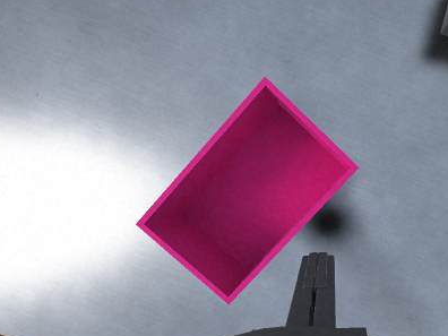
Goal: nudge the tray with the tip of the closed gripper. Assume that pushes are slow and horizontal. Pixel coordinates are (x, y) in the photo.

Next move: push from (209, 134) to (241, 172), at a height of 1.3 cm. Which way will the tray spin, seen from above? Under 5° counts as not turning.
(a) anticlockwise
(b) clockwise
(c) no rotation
c
